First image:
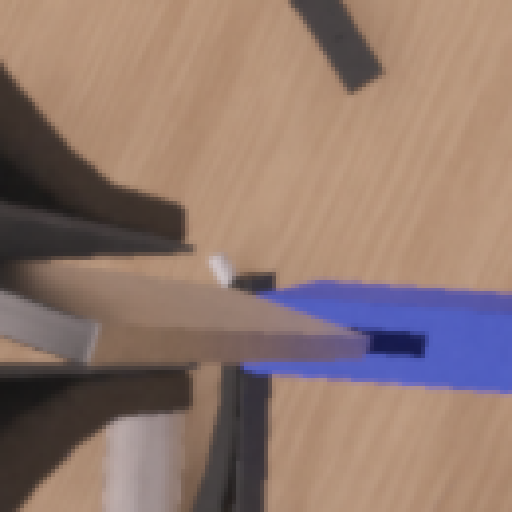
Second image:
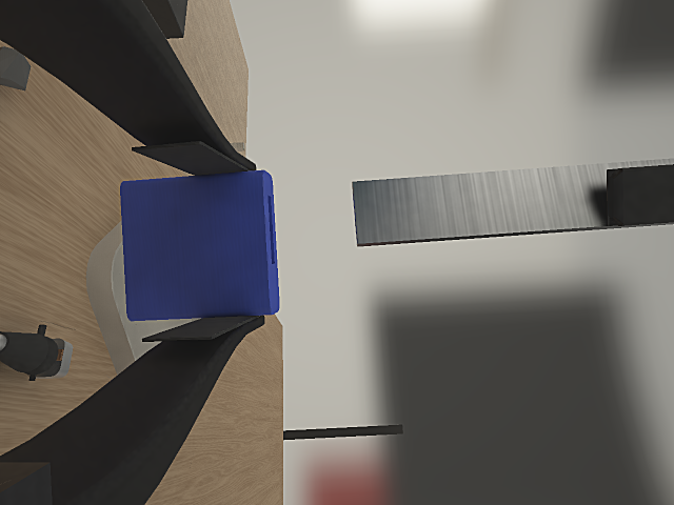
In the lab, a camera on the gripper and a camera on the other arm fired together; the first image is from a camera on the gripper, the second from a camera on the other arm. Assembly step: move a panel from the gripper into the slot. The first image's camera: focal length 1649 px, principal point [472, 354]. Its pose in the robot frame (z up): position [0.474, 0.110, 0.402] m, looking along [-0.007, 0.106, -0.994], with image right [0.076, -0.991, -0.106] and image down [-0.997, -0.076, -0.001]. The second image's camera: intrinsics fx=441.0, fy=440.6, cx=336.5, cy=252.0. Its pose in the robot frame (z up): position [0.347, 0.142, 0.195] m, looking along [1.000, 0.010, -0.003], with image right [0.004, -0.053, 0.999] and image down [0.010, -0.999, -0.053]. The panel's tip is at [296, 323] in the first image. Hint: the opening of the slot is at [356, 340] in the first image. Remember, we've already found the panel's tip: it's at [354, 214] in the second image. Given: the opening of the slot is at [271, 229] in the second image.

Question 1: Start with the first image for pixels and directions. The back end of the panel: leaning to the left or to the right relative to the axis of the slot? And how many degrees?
0°
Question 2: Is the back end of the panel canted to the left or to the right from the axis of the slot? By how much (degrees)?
0°
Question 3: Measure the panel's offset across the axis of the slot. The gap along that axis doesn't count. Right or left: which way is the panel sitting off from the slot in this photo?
left
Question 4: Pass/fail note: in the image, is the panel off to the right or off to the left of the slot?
Off to the left
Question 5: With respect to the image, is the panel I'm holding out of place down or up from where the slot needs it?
up
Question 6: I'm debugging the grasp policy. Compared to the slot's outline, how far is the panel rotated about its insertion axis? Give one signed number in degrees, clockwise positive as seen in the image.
15°
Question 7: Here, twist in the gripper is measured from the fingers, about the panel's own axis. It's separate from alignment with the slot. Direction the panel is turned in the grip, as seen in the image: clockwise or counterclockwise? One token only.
clockwise
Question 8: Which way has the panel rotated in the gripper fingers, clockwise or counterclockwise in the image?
Clockwise
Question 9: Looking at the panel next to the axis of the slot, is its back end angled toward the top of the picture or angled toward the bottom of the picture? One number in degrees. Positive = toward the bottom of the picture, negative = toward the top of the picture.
-5
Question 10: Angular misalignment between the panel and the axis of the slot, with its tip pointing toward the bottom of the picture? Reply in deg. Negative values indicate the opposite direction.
+5
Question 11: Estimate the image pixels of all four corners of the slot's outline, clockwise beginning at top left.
[288, 322], [427, 333], [425, 358], [287, 347]
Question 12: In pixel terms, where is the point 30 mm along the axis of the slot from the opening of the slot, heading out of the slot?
[310, 362]
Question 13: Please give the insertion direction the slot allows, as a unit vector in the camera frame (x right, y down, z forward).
[0.12, -0.10, 0.99]
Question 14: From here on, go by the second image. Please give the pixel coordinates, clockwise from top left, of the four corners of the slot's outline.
[267, 195], [270, 196], [274, 263], [271, 263]
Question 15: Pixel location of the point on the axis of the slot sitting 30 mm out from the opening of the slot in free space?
[375, 222]
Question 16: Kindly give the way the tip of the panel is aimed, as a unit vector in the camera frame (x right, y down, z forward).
[-1.00, 0.07, 0.01]
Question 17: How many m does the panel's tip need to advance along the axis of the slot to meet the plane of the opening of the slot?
0.0239 m
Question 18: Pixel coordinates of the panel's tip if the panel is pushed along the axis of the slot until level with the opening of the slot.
[274, 219]
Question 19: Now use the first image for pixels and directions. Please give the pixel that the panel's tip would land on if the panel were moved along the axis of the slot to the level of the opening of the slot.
[334, 310]
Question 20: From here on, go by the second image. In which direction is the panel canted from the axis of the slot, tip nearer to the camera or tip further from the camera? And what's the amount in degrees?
Nearer, 5°
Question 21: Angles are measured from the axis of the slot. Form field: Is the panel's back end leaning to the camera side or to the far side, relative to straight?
The back end leans 5° to the far side.
